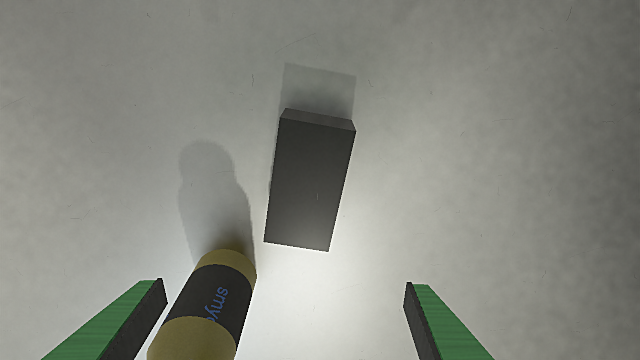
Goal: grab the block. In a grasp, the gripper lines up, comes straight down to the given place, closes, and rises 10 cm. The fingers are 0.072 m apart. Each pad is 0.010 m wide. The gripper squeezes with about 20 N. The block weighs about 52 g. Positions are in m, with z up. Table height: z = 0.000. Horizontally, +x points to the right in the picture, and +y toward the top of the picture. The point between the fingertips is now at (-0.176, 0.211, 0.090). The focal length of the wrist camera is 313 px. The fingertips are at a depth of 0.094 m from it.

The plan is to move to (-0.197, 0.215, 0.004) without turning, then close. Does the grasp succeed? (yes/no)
no

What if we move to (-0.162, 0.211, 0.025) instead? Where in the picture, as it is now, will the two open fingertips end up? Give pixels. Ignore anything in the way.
(254, 197) and (400, 199)

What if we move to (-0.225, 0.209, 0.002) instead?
(151, 182) and (279, 184)
